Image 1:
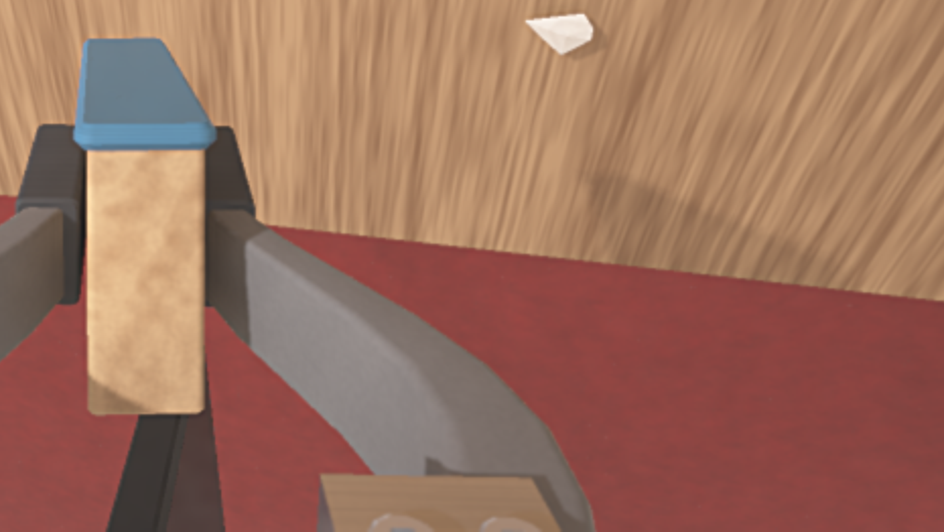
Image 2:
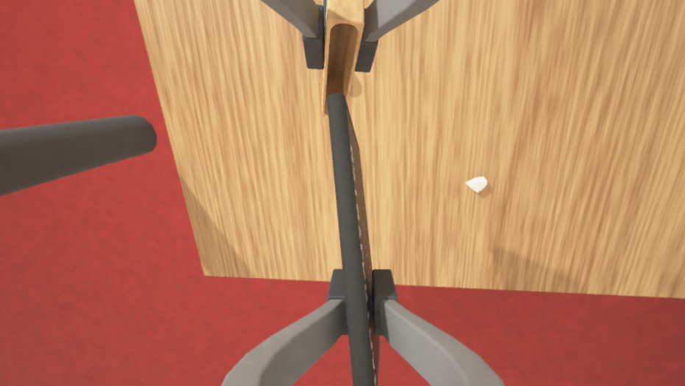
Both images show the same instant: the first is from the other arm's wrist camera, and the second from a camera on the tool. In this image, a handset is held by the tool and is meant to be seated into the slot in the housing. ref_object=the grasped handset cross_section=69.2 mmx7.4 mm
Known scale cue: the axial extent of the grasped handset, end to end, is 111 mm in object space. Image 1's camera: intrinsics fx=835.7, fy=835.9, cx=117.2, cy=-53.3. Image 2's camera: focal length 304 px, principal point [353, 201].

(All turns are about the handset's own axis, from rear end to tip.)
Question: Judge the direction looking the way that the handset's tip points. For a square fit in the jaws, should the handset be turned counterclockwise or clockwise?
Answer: Clockwise
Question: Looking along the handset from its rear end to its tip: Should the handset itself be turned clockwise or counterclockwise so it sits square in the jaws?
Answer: Clockwise
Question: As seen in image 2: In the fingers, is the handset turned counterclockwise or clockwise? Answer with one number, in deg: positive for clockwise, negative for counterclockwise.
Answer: -5
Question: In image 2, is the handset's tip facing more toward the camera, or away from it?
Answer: Away
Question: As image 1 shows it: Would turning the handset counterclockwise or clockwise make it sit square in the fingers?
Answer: Counterclockwise
